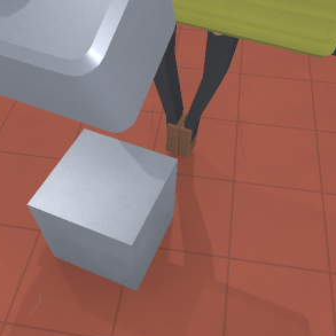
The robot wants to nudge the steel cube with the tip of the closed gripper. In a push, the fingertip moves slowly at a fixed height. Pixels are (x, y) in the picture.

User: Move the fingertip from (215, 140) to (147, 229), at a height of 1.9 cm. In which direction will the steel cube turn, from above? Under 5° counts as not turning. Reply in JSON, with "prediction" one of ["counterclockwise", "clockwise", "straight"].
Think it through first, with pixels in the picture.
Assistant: In the picture, it goes mostly down.
The center of mass is at (111, 211). Projected to the push's height, it's at (112, 217).
The push's line passes right of the center of mass.
Pushing down, right of the center of mass, turns it clockwise.
Answer: {"prediction": "clockwise"}
